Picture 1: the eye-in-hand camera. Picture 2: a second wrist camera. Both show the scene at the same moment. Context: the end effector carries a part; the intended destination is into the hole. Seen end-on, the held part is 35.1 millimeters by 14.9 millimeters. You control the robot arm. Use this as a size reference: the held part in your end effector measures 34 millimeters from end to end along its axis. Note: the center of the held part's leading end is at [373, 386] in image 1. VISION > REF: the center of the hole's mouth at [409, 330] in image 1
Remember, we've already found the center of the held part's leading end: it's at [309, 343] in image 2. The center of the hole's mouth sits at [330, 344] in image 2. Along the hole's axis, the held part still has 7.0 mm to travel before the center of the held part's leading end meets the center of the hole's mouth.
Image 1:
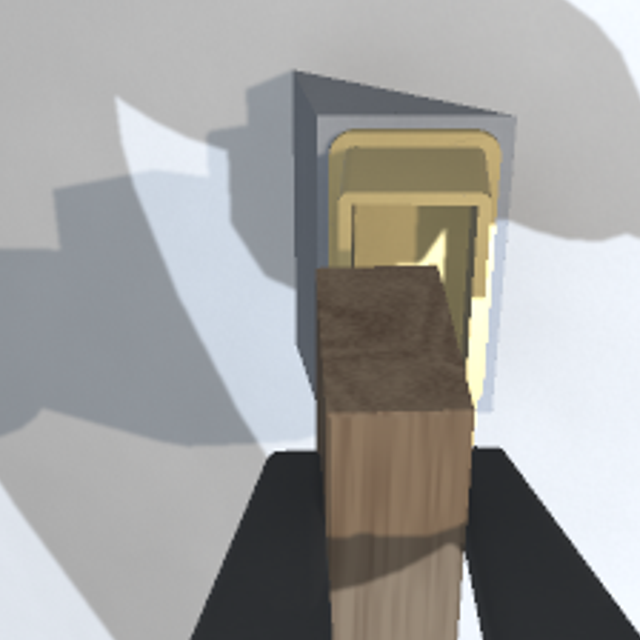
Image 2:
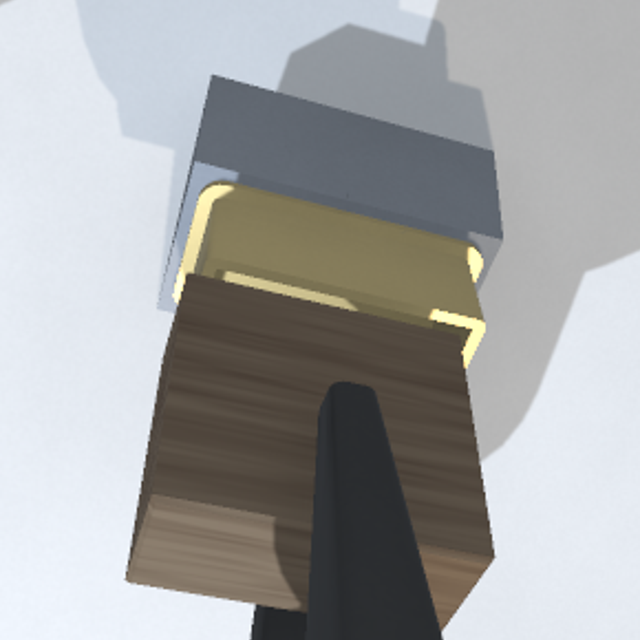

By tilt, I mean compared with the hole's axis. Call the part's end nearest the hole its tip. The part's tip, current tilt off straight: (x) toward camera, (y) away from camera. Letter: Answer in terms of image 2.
x

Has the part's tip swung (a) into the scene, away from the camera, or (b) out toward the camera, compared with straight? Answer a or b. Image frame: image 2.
b

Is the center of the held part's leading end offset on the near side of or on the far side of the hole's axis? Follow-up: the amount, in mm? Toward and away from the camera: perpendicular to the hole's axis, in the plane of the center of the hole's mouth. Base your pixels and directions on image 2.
6 mm to the near side

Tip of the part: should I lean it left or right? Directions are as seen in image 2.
Left.

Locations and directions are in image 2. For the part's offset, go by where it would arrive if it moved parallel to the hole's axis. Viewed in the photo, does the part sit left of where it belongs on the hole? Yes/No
Yes

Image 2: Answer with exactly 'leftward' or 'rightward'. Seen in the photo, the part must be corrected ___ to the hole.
rightward

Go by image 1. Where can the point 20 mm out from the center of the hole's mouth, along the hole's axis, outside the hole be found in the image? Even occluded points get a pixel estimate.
[409, 412]

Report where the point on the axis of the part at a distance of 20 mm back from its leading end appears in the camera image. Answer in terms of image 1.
[385, 475]

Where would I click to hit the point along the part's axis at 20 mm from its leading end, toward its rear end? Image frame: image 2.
[308, 465]

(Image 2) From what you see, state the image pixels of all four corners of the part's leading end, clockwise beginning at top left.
[190, 273], [453, 334], [415, 405], [168, 353]

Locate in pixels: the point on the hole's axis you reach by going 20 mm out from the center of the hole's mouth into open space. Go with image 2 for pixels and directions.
[336, 446]

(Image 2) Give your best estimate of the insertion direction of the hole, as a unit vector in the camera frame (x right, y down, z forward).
[-0.02, -0.59, 0.81]

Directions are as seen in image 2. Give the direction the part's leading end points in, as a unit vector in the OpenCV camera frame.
[0.00, -0.66, 0.75]

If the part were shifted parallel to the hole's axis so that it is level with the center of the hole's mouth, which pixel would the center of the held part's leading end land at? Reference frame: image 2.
[308, 311]

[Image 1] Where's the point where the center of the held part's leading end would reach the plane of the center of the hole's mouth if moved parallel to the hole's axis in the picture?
[374, 359]
